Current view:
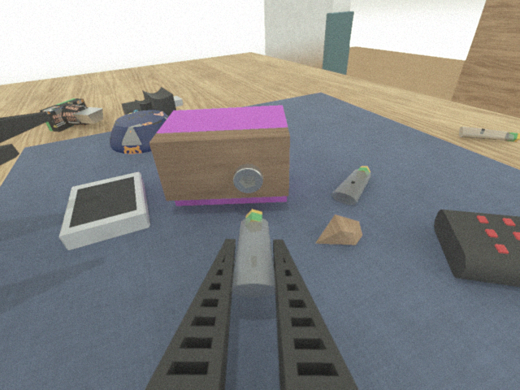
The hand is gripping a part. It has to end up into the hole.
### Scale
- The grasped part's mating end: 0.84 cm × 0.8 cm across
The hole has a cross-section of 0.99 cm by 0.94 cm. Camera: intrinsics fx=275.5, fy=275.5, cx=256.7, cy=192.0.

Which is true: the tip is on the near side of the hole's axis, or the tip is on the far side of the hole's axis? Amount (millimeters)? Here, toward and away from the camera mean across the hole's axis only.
2 mm to the far side

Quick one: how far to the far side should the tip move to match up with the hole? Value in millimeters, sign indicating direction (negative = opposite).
-2

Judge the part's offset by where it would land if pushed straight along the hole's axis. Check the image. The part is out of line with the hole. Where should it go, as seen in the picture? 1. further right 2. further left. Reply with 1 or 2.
2

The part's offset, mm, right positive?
4 mm

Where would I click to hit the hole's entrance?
(247, 181)

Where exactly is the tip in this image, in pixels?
(254, 215)

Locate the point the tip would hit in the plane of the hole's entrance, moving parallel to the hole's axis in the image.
(255, 184)

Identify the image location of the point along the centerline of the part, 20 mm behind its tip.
(254, 243)

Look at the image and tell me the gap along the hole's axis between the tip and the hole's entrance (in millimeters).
29

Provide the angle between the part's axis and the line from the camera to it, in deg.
40
